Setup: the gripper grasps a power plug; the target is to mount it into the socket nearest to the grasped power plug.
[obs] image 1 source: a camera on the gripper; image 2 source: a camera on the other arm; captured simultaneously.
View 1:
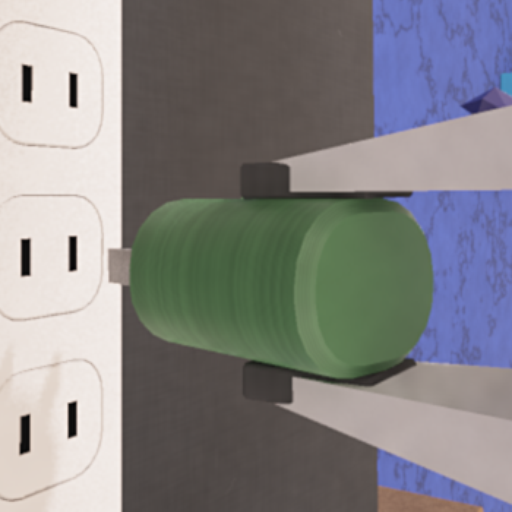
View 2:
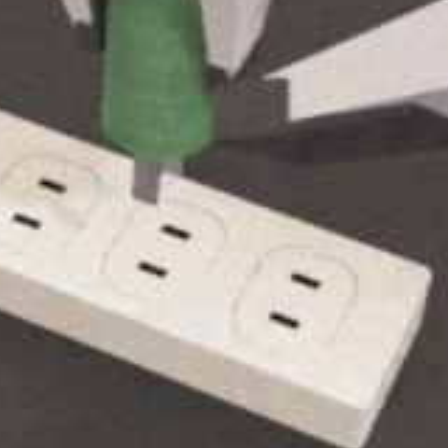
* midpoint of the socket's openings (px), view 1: (50, 255)
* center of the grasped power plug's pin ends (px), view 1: (138, 262)
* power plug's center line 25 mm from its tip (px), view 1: (223, 271)
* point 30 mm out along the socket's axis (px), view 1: (163, 261)
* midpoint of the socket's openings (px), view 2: (164, 250)
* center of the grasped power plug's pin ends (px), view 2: (157, 187)
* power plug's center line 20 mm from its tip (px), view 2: (164, 113)
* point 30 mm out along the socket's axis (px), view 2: (159, 168)
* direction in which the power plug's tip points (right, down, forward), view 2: [-0.11, 0.72, 0.69]
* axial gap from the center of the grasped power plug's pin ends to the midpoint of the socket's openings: 24 mm
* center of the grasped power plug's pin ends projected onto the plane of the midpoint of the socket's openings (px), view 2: (161, 251)
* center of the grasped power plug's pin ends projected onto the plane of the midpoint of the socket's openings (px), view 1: (51, 258)

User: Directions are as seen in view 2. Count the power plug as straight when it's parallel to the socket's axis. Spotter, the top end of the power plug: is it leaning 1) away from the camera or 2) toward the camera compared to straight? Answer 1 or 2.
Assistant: 1

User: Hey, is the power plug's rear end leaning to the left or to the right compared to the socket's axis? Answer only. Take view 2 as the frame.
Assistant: right

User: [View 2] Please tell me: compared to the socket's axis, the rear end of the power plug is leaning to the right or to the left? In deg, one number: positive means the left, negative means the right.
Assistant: -7

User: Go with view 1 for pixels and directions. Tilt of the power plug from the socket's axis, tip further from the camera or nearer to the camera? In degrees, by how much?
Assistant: 15° further
